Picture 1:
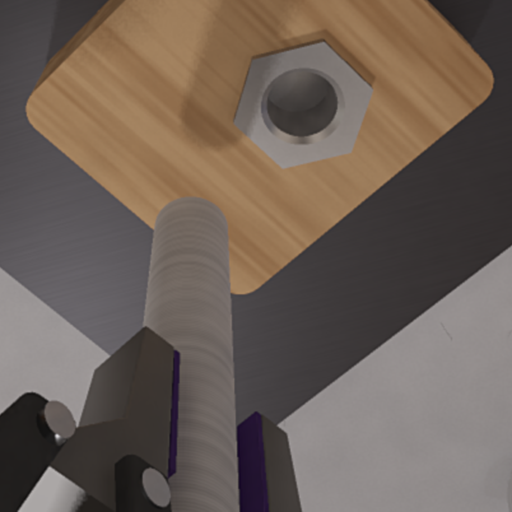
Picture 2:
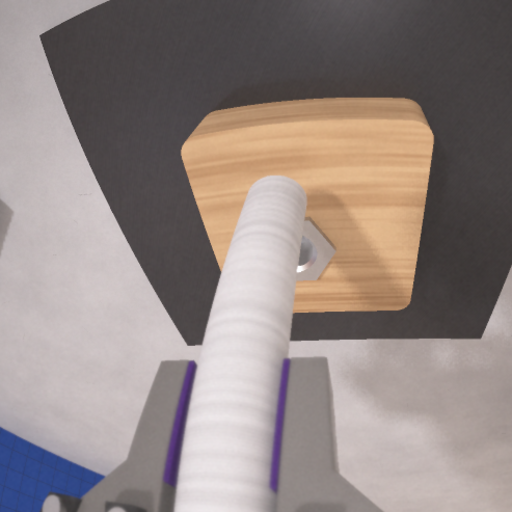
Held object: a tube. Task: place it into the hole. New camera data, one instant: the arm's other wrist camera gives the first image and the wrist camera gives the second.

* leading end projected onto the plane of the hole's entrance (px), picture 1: [192, 191]
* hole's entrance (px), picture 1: [302, 107]
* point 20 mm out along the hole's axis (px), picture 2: [284, 293]
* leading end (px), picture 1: [191, 229]

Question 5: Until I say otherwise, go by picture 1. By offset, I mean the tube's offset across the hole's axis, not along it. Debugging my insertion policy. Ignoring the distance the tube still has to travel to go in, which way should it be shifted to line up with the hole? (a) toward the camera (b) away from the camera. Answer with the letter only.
a
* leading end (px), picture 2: [276, 200]

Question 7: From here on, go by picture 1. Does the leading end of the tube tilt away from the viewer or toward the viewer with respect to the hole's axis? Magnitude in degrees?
0.2° away
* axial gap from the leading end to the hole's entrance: 16.5 mm
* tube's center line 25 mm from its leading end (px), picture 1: [188, 300]
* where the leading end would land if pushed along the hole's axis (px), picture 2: [284, 172]
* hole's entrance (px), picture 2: [290, 253]
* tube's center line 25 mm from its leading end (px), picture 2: [262, 261]
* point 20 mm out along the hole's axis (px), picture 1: [312, 146]
